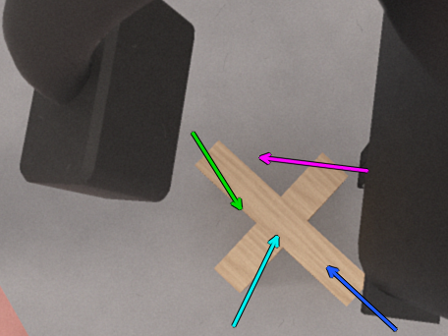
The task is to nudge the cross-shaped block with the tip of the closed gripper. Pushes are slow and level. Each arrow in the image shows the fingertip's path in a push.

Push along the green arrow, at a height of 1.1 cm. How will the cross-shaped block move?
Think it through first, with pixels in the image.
The push goes from [193, 133] to [240, 207].
In the image, it goes mostly down.
The center of mass is at [282, 224].
The push's line passes left of the center of mass.
Pushing down, left of the center of mass, turns it counterclockwise.
Answer: It slides, and turns counterclockwise by about 20° (seen from above).
